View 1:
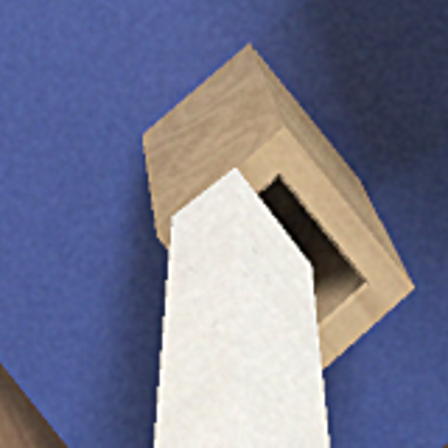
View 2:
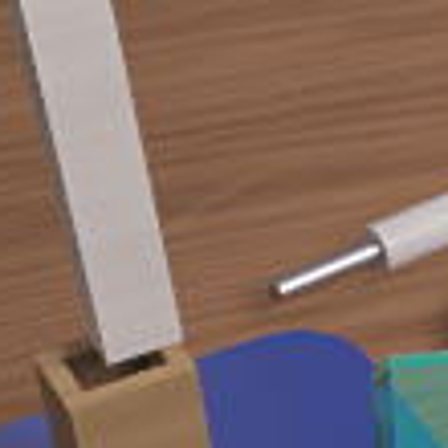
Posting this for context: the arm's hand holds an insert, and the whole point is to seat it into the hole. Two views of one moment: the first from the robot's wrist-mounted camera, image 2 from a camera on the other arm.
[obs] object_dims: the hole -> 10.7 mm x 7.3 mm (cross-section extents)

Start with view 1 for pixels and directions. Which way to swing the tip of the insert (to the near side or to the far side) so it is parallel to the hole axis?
Far side
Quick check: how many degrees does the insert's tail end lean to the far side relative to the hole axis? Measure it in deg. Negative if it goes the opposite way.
2
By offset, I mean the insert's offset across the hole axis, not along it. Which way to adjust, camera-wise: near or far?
Far.
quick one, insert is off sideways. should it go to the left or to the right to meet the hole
to the right
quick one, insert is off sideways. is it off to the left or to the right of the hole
to the left
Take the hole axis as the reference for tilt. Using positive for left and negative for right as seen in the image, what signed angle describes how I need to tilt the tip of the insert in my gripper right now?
6°
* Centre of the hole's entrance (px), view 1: [286, 262]
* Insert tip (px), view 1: [241, 241]
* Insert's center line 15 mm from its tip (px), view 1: [243, 329]
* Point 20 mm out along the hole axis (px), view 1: [321, 365]
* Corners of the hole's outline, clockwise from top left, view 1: [207, 240], [279, 177], [365, 284], [293, 348]
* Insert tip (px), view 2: [137, 340]
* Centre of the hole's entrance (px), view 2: [114, 360]
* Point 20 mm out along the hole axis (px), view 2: [86, 227]
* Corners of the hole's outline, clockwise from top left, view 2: [61, 358], [144, 330], [167, 362], [83, 391]
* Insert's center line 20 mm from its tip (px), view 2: [104, 198]
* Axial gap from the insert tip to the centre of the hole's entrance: 0.5 mm
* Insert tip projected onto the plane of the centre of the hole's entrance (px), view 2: [138, 343]
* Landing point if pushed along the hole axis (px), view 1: [241, 239]
